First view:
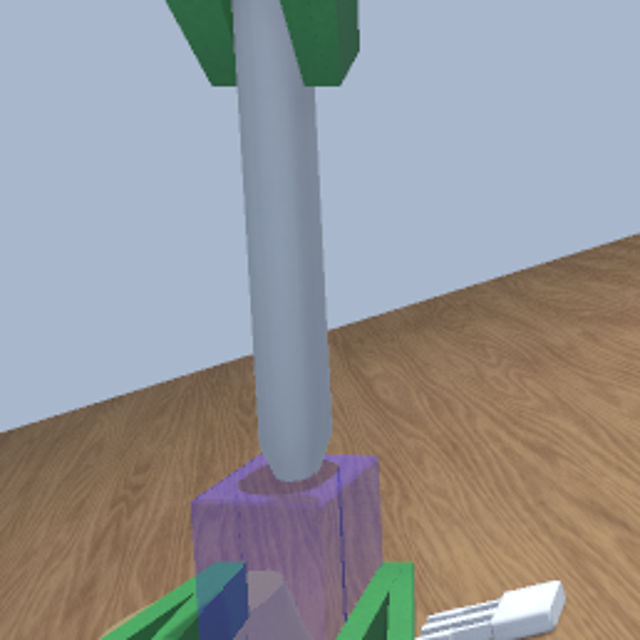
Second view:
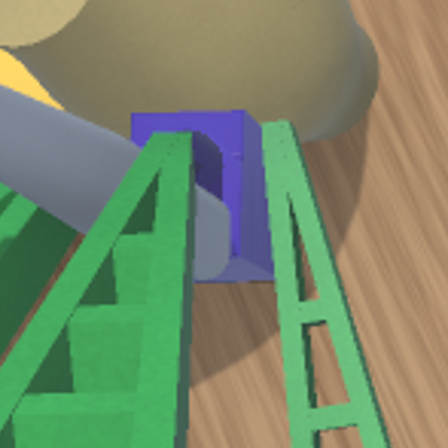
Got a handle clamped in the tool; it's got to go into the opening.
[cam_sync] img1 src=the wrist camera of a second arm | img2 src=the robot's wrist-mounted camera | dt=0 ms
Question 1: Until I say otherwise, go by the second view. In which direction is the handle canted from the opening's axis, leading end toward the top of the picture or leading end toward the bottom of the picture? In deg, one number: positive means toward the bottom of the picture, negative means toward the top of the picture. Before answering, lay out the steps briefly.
Leading end at (211, 241)
50 mm back along its center line: (108, 187)
If it were straight, that would be at (110, 187)
The difference has a component of 0.1 px toward the bottom of the picture
At about 10.22 px/mm, that's 0.1 / 10.22 = 0.0 mm
Its rear end leans asin(0.0 / 50) = 0° that way
Answer: 0

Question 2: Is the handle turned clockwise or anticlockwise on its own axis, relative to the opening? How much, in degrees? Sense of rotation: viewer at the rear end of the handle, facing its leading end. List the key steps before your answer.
Across its leading end, its midline runs from (211, 266) to (212, 217)
Matched to the opening, that would run from (211, 266) to (212, 217)
So it's rolled about 0°
Answer: 0 degrees

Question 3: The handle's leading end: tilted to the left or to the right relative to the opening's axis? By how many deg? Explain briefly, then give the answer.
Leading end at (211, 241)
50 mm back along its center line: (108, 187)
If it were straight, that would be at (110, 187)
The difference has a component of 1.8 px to the left
At about 10.09 px/mm, that's 1.8 / 10.09 = 0.2 mm
Its rear end leans asin(0.2 / 50) = 0° that way
Answer: 0 degrees

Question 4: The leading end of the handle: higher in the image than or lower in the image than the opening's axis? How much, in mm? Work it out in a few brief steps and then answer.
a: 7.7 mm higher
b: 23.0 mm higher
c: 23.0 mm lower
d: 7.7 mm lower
Leading end at (211, 241), opening at (184, 183)
Gap along the axis ≈ 3.0 mm
Pushed straight in, it lands at (216, 244)
Its miss has a component of 60.6 px toward the bottom of the picture
Scale that way ≈ 7.83 px/mm
Offset = 60.6 / 7.83 = 7.7 mm
Answer: d
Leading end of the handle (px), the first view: (298, 472)
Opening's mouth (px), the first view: (289, 476)
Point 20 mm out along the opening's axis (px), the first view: (280, 308)
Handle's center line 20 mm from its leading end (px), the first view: (288, 294)
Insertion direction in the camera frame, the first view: [0.00, 0.98, 0.18]
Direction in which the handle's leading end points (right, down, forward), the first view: [0.00, 0.98, 0.18]
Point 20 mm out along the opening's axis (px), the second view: (148, 160)
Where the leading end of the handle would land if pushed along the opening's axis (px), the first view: (299, 499)

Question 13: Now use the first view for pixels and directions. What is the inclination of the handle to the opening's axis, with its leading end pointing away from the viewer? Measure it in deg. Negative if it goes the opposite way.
0

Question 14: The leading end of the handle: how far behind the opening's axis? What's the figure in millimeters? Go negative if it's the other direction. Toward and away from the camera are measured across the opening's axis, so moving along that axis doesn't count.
-9.0

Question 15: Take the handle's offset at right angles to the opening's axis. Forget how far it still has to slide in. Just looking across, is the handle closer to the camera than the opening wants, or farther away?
closer
